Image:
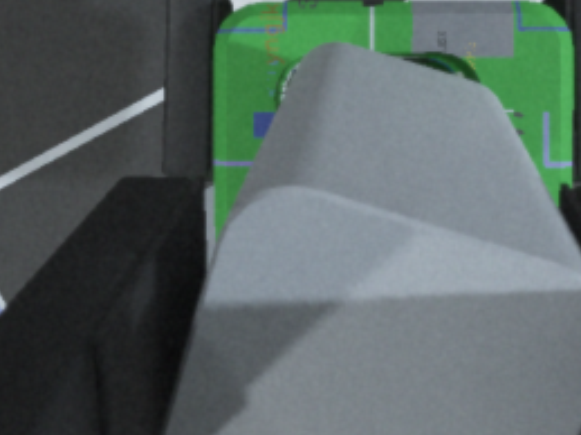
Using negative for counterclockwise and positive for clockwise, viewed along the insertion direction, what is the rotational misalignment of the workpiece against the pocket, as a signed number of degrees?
+17.3°
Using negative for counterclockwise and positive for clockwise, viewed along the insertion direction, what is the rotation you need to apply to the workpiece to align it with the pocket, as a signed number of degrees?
-17.3°
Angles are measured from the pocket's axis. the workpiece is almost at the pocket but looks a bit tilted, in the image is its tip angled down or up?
its tip is angled up.
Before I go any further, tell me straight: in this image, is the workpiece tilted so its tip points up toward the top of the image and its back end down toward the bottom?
Yes
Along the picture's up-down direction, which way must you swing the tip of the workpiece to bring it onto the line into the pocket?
Downward
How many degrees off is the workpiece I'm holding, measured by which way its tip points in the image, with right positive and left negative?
2.0°
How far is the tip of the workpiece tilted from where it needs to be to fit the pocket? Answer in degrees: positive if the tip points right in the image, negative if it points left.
+2.0°
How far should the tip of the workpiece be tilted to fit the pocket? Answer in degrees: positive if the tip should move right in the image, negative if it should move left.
-2.0°
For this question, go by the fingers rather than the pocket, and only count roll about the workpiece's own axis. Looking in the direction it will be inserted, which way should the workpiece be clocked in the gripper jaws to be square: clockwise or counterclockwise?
Counterclockwise
